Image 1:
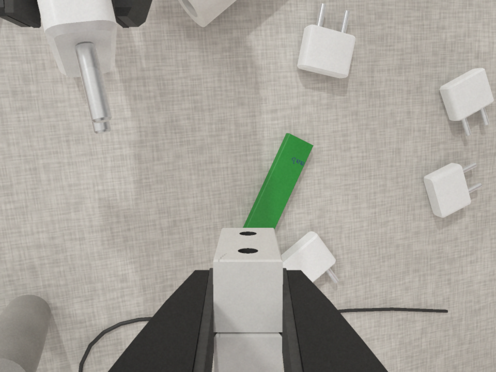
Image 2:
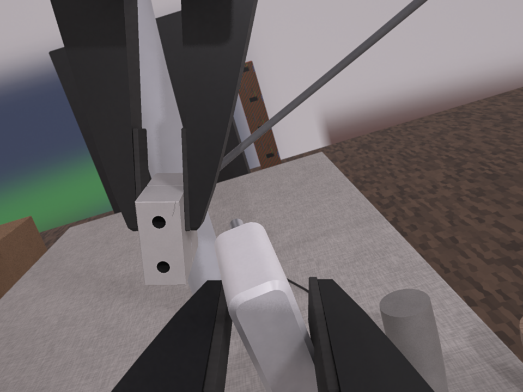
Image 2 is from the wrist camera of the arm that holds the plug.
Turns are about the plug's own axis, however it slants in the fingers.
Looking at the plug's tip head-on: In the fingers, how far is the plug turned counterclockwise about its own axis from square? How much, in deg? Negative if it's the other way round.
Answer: -18
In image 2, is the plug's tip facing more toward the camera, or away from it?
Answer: Away
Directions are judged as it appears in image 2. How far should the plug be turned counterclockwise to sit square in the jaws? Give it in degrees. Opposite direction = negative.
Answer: -18
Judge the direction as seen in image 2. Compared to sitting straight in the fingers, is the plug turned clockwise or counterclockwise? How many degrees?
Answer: Counterclockwise, 18°
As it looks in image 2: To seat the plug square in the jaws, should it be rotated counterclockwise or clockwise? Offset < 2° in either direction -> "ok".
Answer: Clockwise
